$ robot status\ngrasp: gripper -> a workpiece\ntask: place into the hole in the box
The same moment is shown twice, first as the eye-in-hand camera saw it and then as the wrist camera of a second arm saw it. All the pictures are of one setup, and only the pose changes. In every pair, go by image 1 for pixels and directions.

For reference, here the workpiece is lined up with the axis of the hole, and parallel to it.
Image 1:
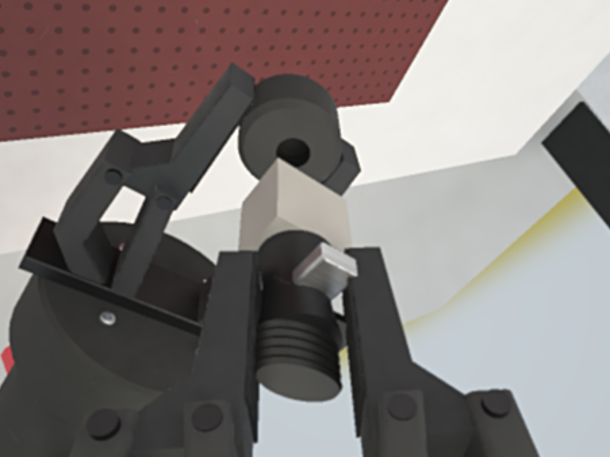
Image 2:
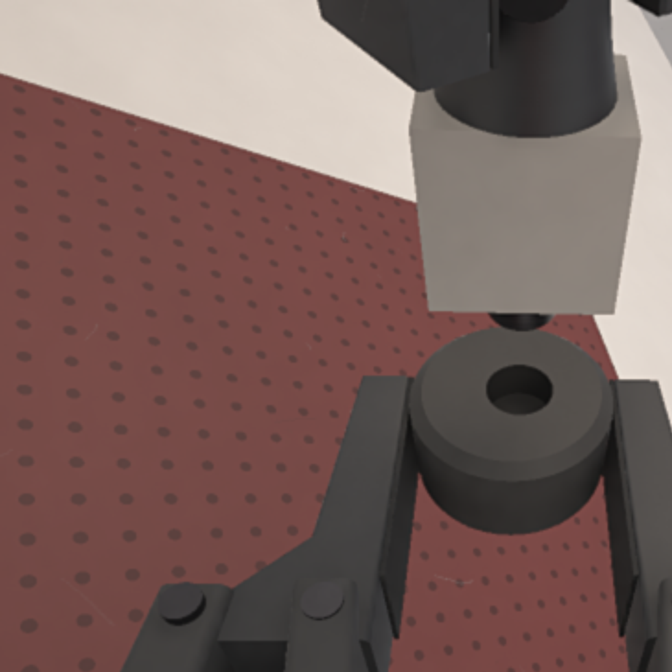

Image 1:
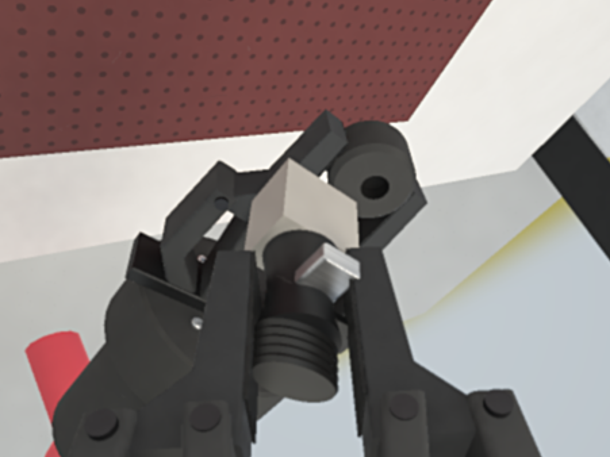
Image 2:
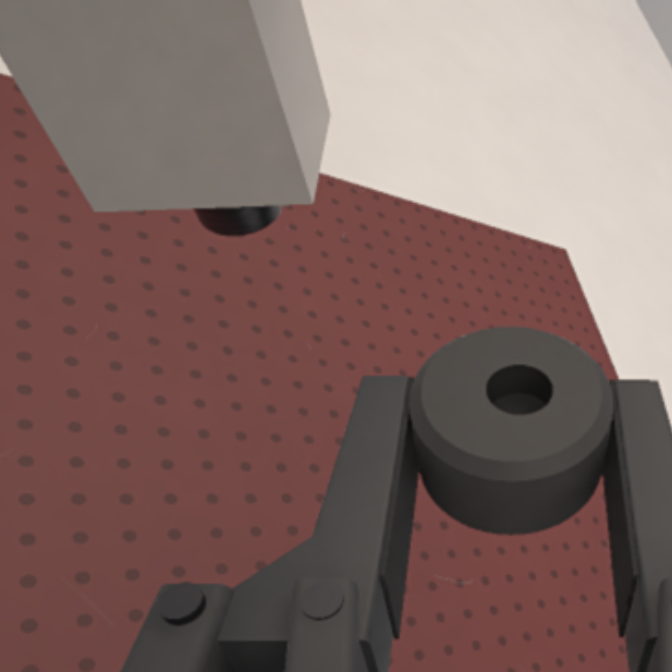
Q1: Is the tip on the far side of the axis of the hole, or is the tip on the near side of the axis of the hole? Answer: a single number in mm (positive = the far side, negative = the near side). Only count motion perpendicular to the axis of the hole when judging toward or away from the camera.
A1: -24.0
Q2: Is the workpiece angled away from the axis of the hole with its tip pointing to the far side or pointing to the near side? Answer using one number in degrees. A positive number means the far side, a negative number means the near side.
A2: 1
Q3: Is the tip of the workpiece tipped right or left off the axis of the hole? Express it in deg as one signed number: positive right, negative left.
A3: 3

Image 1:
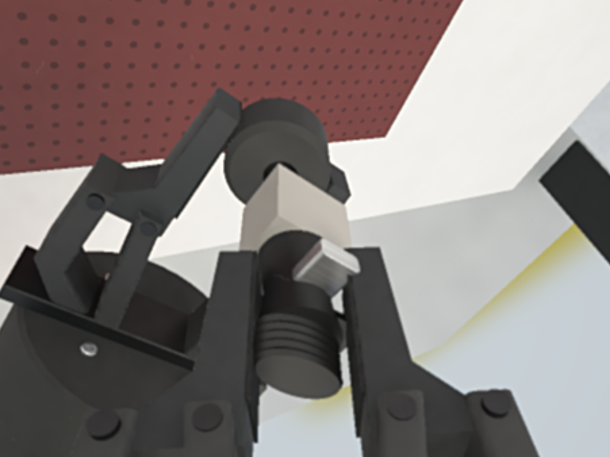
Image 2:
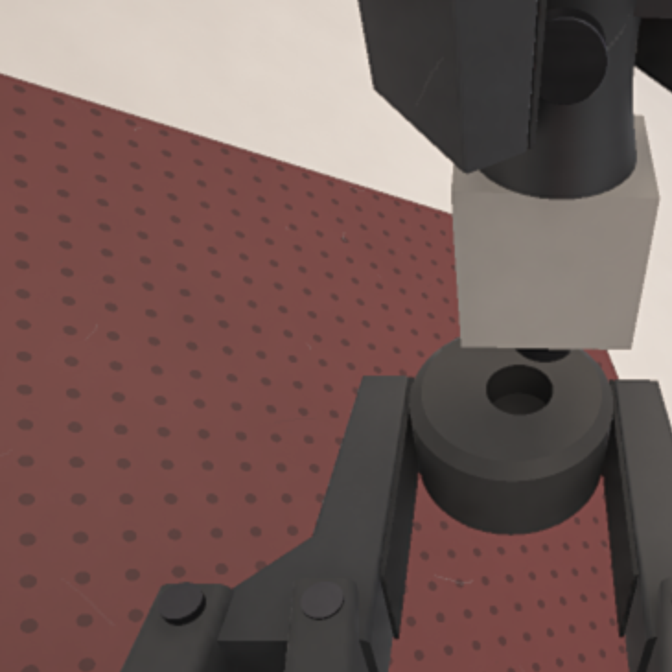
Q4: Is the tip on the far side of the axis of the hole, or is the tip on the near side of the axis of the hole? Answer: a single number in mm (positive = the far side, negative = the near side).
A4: 0.2
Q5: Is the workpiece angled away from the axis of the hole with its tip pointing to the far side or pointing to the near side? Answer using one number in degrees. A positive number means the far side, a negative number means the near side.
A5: 0
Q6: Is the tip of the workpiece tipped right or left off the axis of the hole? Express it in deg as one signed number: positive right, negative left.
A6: 0

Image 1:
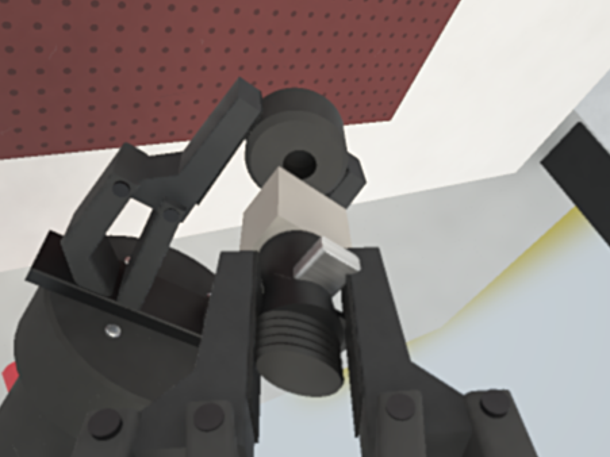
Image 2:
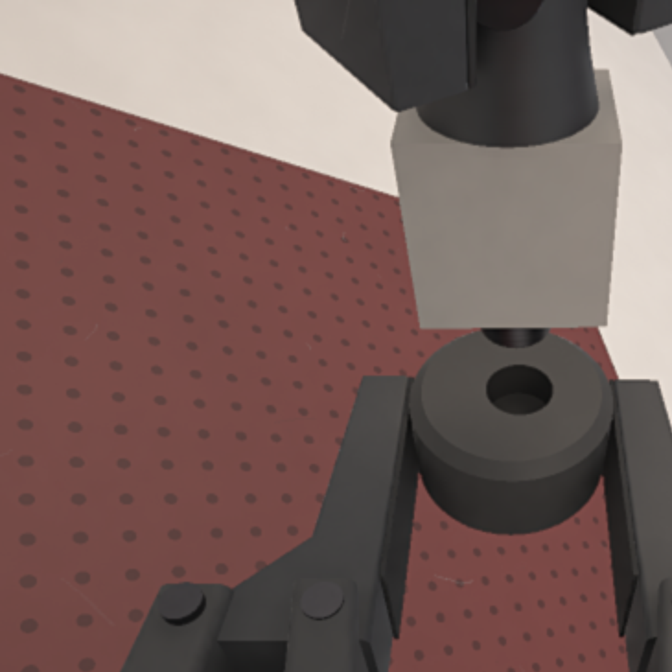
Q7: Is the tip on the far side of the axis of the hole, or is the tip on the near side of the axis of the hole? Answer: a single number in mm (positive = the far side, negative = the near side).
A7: 1.2
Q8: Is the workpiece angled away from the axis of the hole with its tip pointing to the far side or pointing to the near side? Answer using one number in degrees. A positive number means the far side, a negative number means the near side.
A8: 4
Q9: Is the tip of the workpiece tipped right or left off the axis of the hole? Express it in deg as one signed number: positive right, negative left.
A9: 0

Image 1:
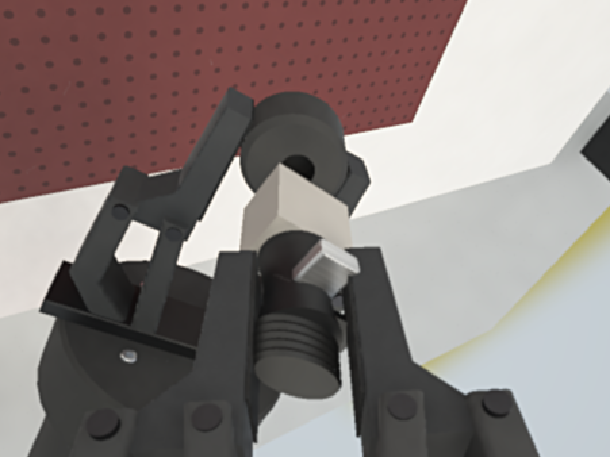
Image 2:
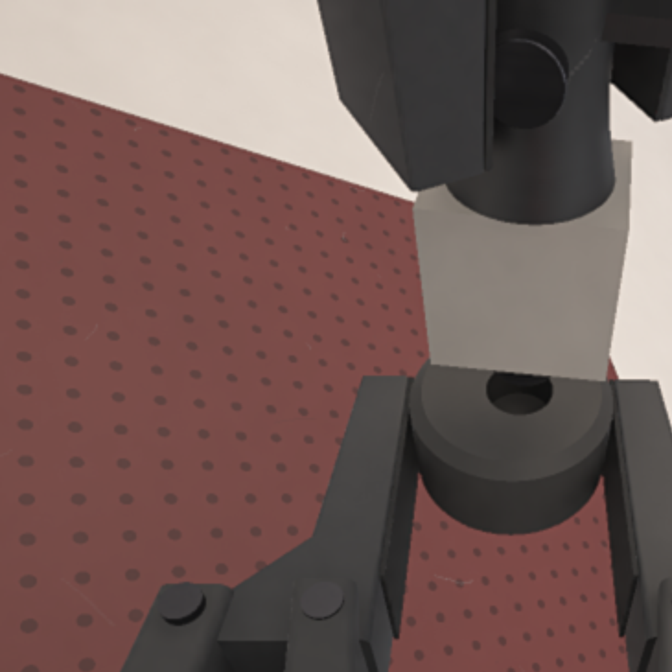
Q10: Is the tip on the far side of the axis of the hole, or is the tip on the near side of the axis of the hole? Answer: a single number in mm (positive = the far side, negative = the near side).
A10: 2.2
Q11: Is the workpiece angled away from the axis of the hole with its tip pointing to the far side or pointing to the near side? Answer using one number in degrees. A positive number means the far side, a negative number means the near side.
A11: 0
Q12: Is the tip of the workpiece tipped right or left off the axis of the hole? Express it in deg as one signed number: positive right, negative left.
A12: 0
